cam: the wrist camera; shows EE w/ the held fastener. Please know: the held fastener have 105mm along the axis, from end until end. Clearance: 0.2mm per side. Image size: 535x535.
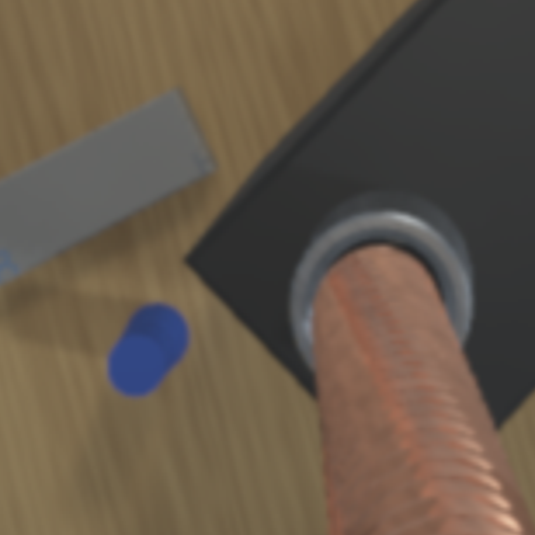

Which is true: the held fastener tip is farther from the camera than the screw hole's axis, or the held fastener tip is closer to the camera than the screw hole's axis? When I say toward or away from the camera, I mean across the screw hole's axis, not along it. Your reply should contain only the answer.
closer

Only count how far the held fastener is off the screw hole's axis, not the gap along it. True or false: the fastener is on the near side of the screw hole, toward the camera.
True

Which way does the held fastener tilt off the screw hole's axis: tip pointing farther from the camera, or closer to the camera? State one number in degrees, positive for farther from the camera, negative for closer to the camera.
2

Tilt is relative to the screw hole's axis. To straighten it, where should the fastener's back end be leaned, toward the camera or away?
It should be leaned away from the camera.

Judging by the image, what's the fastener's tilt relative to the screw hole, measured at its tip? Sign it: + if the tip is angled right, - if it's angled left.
-8°
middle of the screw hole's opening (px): x=379, y=307
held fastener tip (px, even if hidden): x=375, y=311
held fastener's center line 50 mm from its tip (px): x=419, y=495
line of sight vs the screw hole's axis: 17°
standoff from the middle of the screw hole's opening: 7.3 mm
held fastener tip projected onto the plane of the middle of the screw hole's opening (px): x=379, y=293
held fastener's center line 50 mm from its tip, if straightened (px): x=331, y=502
